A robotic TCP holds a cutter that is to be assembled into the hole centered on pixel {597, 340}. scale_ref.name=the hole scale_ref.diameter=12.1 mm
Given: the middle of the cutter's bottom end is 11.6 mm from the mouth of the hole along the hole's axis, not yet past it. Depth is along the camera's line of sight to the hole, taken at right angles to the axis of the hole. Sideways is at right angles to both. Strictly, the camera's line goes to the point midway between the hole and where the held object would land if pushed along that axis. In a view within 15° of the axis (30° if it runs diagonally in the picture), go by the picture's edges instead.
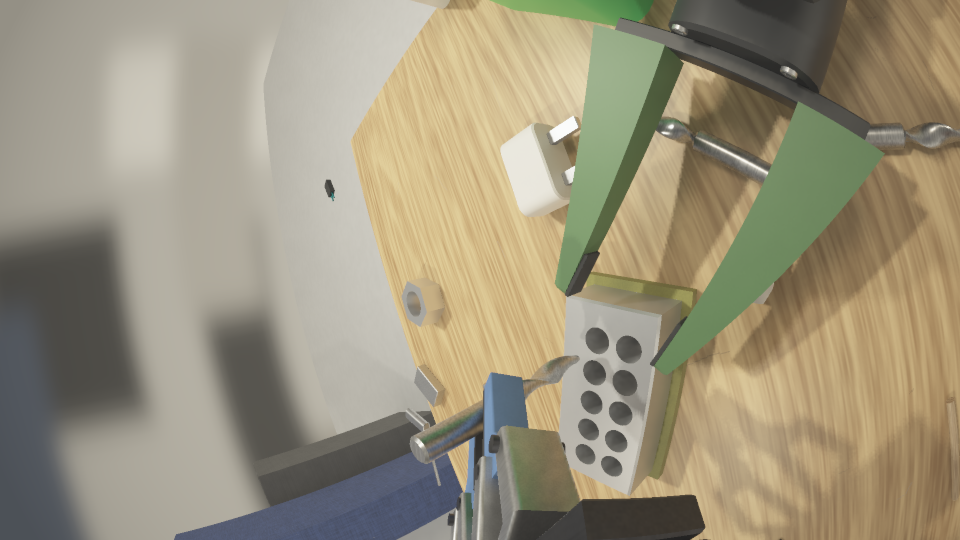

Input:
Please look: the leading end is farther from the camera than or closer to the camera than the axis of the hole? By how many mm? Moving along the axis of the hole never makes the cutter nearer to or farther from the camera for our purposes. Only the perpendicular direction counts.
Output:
Farther, 7.6 mm
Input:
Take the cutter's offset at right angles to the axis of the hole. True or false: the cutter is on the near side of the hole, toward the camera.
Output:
False
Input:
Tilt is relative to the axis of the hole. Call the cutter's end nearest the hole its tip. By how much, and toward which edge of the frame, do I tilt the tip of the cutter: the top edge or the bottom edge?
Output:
3.0° toward the bottom edge
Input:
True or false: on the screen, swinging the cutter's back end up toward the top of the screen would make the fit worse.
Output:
False
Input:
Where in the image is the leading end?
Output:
(571, 360)
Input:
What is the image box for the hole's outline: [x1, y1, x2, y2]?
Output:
[585, 327, 609, 354]
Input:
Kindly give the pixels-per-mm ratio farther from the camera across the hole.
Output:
1.9
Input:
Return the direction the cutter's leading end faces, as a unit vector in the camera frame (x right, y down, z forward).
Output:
[0.71, -0.18, 0.68]
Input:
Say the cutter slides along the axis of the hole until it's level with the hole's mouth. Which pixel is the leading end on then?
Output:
(586, 351)
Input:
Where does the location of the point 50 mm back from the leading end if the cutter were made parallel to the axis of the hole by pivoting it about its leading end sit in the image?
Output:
(481, 407)
